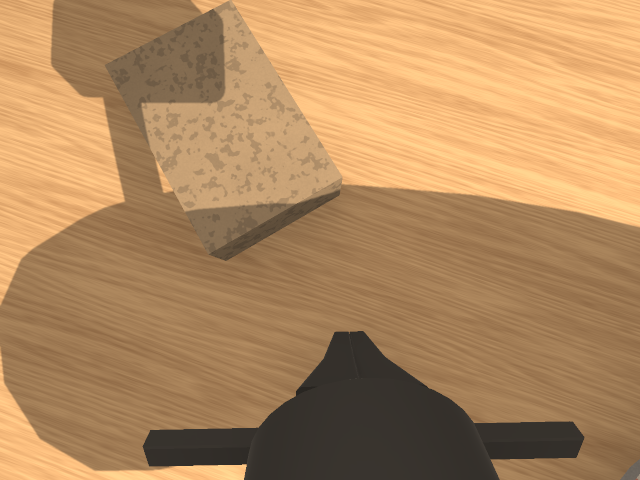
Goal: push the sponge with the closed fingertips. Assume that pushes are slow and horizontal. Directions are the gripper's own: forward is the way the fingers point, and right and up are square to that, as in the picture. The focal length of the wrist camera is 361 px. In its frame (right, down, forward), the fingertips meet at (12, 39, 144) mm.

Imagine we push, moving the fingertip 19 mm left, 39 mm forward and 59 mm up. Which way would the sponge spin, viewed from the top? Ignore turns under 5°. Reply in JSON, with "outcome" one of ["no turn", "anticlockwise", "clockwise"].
{"outcome": "anticlockwise"}
